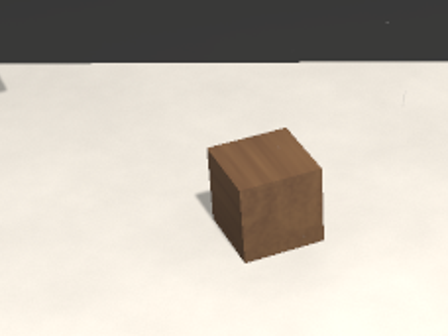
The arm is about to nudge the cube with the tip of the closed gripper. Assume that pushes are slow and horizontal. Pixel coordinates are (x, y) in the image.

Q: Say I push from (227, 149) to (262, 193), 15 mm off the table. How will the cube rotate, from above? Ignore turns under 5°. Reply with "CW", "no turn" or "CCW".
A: no turn
